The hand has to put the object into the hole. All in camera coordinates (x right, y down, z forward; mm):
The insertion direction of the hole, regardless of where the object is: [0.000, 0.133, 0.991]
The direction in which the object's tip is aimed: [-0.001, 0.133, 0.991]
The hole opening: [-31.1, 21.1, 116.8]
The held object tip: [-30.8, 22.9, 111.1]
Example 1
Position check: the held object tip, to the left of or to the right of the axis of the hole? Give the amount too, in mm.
0.4 mm right

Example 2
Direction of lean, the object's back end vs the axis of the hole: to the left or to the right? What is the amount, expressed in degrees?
0°

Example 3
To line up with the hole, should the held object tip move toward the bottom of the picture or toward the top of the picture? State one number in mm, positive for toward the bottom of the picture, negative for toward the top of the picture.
-2.5
